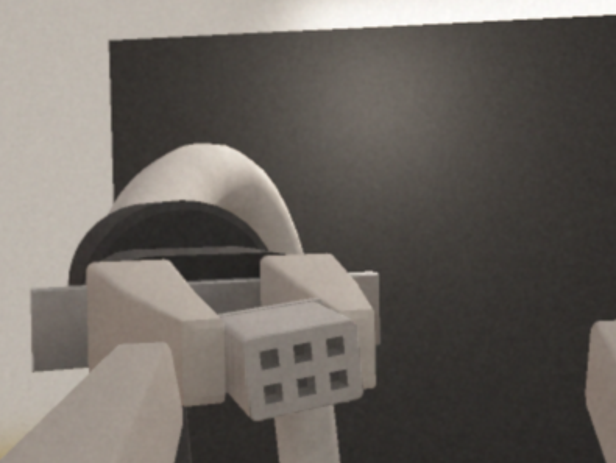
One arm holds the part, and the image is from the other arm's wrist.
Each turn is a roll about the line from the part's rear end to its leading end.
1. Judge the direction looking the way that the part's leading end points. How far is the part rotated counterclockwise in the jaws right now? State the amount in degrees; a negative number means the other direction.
-6.3
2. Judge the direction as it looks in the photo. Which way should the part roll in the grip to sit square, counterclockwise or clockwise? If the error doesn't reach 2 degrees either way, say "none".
clockwise
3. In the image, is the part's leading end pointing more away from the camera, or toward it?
toward
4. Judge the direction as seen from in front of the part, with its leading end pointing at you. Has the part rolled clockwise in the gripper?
no
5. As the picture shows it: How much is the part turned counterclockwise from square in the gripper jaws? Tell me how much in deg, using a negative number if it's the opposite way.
6.3
